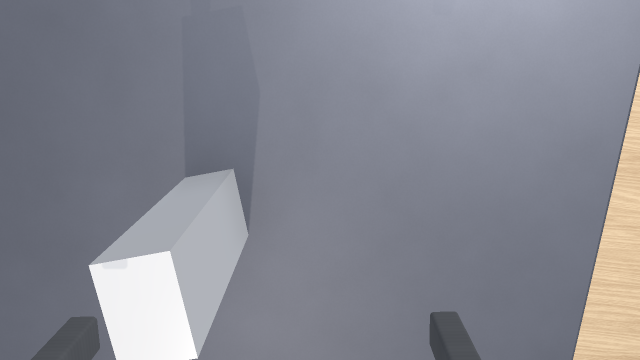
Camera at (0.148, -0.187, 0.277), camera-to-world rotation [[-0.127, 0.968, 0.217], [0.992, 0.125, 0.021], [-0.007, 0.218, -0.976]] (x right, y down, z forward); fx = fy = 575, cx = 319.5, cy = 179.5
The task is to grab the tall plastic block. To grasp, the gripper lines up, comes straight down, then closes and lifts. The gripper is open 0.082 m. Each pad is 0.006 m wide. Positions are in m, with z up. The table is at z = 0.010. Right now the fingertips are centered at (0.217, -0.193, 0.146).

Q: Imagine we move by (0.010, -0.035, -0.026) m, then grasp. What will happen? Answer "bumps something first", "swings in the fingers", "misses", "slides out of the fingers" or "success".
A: success

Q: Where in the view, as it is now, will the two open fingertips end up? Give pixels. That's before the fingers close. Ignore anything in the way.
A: (13, 307) and (291, 303)

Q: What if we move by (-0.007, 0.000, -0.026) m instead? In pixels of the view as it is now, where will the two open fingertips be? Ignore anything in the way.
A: (134, 267) and (417, 263)

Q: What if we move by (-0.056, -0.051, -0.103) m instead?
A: (75, 67) and (280, 64)

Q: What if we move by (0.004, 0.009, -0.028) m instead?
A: (164, 304) and (440, 300)

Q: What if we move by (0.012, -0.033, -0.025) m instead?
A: (17, 316) and (296, 312)

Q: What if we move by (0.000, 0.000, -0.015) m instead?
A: (120, 306) and (419, 302)

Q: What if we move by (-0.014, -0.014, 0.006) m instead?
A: (32, 284) and (384, 279)
